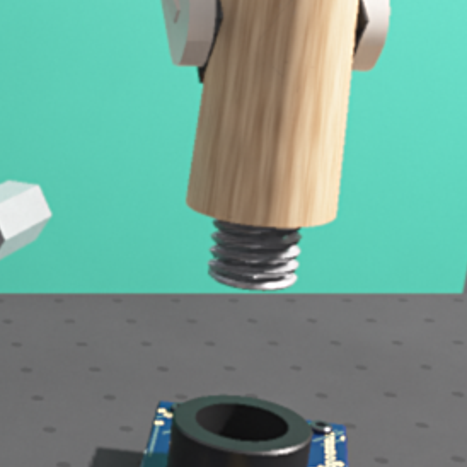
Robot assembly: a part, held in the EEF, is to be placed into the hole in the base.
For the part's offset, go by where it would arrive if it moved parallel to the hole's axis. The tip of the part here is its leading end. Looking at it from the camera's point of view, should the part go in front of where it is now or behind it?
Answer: front
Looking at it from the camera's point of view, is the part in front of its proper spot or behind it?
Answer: behind
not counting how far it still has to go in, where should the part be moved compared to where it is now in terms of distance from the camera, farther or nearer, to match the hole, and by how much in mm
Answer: nearer, 1.3 mm
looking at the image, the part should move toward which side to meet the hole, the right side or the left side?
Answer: the right side
